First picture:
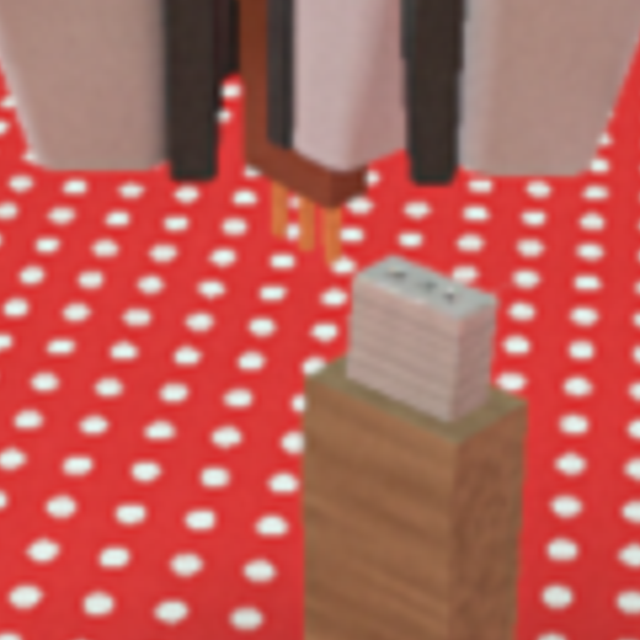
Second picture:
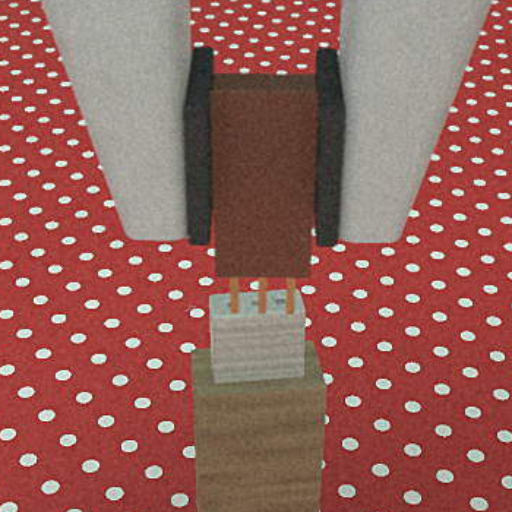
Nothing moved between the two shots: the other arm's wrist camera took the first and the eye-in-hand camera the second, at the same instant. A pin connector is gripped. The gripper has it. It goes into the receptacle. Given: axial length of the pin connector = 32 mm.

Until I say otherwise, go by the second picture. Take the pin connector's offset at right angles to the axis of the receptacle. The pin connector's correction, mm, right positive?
-0.7 mm

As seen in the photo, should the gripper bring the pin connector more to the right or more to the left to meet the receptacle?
It should bring it more to the left.
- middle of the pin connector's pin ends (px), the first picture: (306,247)
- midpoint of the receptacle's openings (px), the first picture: (425,284)

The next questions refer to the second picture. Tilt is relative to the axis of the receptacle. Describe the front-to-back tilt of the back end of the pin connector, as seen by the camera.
Leaning toward the camera

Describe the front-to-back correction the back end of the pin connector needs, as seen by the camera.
Leaning away from the camera
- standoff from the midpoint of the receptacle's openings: 9.5 mm
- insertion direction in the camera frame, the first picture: [-0.06, 0.89, 0.44]
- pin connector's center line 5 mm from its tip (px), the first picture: (305,200)
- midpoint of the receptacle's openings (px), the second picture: (256,301)
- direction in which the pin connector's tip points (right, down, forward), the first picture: [0.01, 0.86, 0.52]

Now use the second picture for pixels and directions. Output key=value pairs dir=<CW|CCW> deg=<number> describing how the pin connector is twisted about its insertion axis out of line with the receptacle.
dir=CW deg=7.7

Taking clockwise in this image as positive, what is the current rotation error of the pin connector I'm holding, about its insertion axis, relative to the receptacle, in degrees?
+7.7°

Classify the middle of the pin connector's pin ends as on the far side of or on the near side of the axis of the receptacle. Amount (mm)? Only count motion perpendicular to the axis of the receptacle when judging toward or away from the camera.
17.7 mm to the near side
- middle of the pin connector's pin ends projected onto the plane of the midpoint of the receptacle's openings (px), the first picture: (300,339)
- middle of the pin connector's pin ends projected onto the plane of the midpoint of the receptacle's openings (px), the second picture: (262,372)
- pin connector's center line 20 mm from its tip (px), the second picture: (263,175)
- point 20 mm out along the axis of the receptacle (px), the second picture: (256,176)
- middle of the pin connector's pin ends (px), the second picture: (262,311)
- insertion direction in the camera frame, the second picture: [0.00, 0.86, 0.51]
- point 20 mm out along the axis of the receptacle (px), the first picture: (442,97)

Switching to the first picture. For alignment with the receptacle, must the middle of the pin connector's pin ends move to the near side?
no

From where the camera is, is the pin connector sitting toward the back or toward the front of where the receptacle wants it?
front
